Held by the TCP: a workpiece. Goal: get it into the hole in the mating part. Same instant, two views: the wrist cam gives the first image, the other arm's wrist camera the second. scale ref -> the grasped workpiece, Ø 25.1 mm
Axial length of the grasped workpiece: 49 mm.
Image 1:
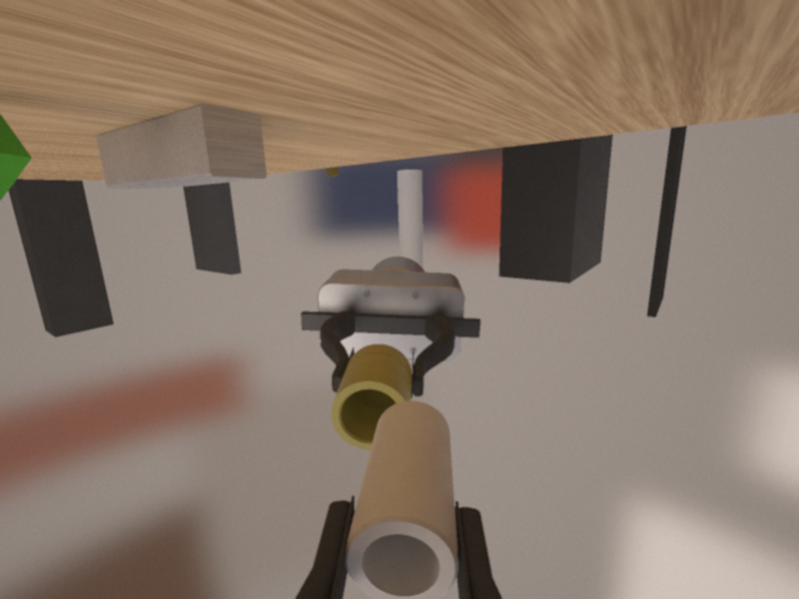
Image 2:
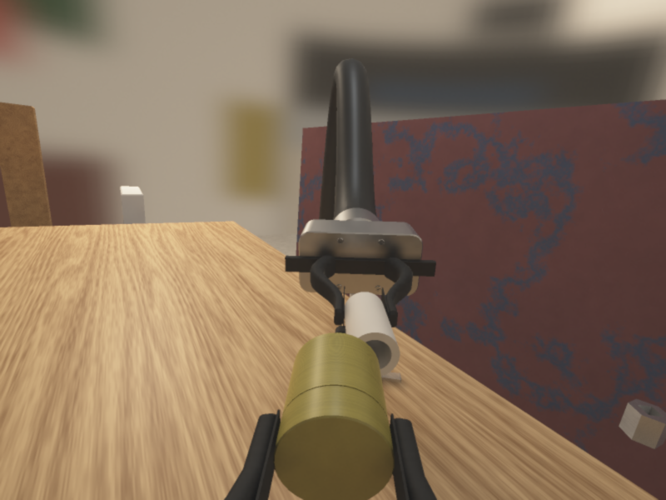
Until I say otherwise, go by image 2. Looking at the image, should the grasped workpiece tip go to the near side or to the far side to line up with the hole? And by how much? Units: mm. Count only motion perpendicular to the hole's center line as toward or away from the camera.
Near side, 15.1 mm
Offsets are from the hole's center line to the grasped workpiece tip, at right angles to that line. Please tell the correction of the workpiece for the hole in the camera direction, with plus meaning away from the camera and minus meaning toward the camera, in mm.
-15.1 mm
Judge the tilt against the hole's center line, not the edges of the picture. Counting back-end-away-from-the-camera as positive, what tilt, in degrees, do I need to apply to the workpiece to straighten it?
-2 degrees
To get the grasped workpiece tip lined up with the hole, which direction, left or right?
Left
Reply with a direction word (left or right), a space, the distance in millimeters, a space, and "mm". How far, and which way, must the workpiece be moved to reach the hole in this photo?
left 16.7 mm
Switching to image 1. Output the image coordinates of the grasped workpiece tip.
(412, 434)
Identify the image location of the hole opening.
(370, 416)
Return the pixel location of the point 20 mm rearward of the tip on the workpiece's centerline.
(409, 474)
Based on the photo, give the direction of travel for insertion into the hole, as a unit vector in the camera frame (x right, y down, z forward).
[0.04, -0.29, 0.96]
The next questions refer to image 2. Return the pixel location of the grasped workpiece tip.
(374, 355)
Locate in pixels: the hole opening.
(336, 370)
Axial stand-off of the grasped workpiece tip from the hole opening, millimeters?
28.4 mm
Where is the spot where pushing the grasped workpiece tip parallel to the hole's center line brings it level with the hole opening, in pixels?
(380, 399)
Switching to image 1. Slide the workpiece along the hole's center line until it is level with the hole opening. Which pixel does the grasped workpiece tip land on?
(414, 391)
